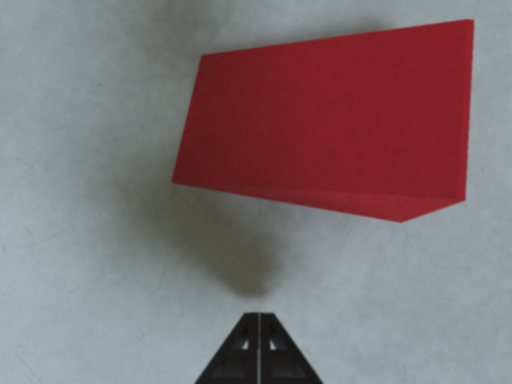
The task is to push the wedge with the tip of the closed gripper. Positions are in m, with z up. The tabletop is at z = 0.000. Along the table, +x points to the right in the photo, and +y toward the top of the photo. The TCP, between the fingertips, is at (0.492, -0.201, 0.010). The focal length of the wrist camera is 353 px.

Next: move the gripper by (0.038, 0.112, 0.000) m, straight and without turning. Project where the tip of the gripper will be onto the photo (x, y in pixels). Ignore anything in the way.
(358, 12)

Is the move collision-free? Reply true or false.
false

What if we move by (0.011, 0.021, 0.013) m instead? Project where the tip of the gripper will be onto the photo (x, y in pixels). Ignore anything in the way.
(297, 249)
